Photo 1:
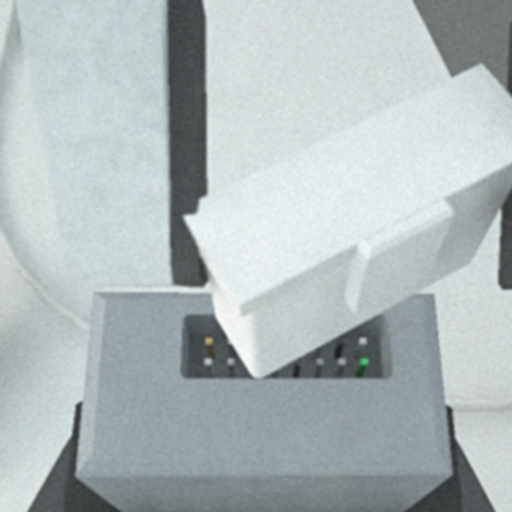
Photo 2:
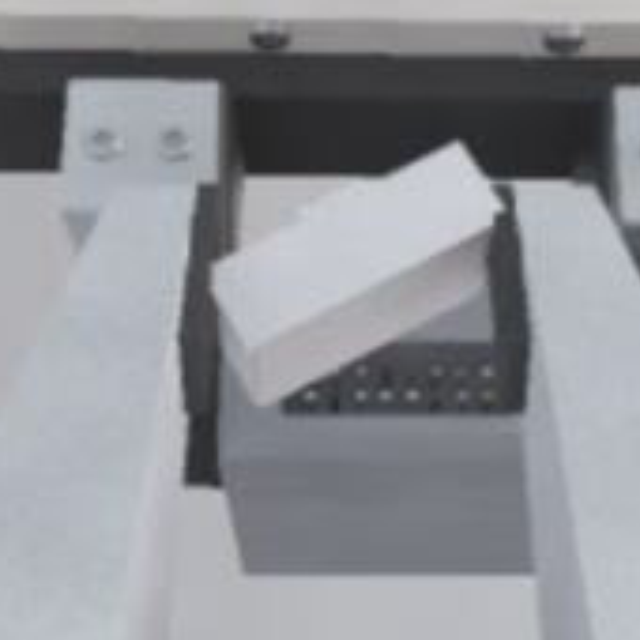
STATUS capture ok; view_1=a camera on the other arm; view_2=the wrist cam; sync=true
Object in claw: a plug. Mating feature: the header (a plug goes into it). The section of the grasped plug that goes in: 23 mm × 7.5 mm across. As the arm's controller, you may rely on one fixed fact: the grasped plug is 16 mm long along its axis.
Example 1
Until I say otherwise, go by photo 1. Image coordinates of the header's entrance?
(287, 345)
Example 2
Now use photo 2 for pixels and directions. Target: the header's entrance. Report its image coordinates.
(399, 377)
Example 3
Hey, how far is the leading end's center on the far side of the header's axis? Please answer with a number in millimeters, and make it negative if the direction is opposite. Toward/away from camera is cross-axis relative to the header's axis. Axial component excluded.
0
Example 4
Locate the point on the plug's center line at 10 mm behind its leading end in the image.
(354, 271)
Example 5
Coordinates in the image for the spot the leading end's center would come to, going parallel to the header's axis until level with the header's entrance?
(350, 373)
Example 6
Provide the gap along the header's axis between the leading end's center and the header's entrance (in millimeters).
14 mm
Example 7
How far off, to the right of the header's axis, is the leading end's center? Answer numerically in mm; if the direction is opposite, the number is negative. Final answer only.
-5
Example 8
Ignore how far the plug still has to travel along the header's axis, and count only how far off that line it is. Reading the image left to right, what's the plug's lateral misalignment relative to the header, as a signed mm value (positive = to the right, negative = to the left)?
-5 mm
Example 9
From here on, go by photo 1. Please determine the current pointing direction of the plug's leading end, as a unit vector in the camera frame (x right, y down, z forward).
[-0.01, 0.33, 0.94]
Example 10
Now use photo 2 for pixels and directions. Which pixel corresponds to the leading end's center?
(350, 316)
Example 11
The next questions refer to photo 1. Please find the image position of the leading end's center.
(346, 287)
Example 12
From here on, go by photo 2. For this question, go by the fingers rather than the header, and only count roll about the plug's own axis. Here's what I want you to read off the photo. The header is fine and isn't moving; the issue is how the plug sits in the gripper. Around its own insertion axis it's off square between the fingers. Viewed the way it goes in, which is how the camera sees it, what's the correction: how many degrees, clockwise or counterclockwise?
29.9 degrees clockwise
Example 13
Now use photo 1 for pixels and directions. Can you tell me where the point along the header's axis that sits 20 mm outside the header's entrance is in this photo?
(295, 249)
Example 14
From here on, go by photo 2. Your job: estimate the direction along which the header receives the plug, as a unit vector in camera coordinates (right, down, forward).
[-0.01, 0.44, 0.90]
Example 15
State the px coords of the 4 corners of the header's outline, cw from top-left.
(281, 340), (516, 341), (520, 415), (279, 415)
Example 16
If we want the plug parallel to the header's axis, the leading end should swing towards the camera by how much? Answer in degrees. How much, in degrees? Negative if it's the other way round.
-0.2
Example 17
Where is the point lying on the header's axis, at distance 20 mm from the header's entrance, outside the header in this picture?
(406, 297)
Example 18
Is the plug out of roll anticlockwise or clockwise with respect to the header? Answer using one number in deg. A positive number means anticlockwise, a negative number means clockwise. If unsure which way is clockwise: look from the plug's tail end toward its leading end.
29.9
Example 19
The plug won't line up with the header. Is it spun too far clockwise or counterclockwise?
It's spun 29.9° too far counterclockwise.
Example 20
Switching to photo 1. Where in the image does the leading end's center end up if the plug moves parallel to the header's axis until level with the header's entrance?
(330, 349)
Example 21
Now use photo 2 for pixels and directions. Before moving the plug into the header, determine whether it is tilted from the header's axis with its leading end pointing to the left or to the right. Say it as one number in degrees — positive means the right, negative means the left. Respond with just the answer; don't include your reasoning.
-1.3
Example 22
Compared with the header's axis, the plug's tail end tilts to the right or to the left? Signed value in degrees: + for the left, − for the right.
-1.3
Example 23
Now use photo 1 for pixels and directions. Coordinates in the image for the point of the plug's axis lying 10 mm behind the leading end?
(359, 223)
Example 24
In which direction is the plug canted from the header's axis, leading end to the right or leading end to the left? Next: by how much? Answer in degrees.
Right, 1.3 degrees
